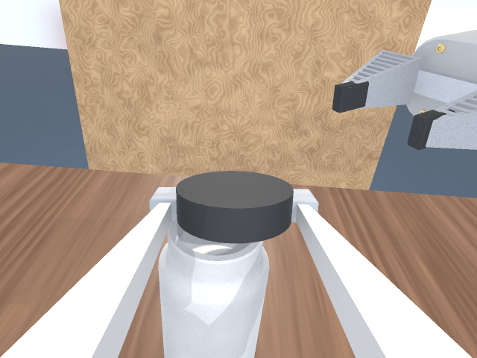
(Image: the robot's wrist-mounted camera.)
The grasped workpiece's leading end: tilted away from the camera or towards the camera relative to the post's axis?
towards
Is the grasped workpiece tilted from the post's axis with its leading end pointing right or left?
right
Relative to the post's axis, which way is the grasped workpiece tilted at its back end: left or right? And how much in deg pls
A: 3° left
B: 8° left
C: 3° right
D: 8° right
A
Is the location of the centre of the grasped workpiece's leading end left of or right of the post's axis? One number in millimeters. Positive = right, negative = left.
+6.6
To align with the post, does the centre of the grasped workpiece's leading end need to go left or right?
left
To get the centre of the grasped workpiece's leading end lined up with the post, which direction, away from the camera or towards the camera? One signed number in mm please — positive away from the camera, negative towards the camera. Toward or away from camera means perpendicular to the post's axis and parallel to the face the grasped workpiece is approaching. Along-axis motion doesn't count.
+2.4
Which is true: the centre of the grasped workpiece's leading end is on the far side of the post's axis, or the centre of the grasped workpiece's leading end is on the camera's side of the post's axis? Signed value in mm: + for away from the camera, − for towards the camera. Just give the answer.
-2.4
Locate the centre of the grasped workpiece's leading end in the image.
(234, 216)
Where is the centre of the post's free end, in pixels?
(216, 227)
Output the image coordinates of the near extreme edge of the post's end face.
(213, 260)
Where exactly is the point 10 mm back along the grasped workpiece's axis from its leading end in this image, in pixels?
(234, 192)
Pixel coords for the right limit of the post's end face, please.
(262, 230)
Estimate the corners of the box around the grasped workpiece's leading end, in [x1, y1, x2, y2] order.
[177, 197, 291, 243]
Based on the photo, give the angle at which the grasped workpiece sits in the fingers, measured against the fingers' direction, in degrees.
90°
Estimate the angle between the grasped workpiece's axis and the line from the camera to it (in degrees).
66°
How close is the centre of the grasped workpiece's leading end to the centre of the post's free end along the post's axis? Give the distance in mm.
7.6 mm
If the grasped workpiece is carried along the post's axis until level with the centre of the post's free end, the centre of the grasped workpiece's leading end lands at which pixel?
(232, 232)
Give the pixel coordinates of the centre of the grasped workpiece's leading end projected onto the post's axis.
(217, 212)
